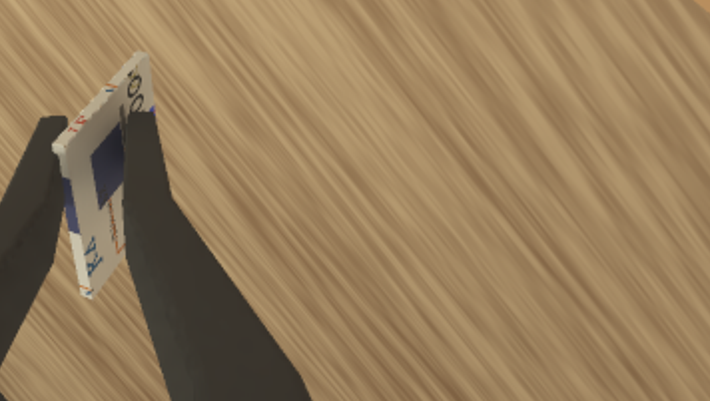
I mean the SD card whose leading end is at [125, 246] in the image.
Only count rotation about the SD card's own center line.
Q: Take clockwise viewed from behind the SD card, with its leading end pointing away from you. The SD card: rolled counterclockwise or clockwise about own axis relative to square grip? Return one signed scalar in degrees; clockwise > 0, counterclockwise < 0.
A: 30

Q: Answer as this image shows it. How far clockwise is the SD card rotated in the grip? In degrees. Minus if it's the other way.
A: 30

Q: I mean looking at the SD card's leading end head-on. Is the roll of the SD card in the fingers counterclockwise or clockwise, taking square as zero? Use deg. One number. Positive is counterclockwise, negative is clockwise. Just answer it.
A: 30
